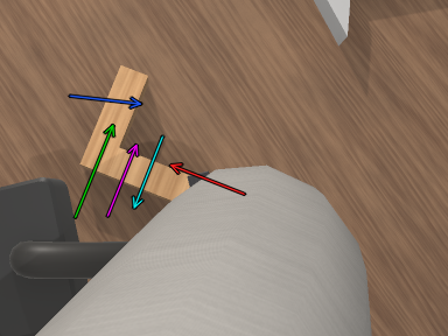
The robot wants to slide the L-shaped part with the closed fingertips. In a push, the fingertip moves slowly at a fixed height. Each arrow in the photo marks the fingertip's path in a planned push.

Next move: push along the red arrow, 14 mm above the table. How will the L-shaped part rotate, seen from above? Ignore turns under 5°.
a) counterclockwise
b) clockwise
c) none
c
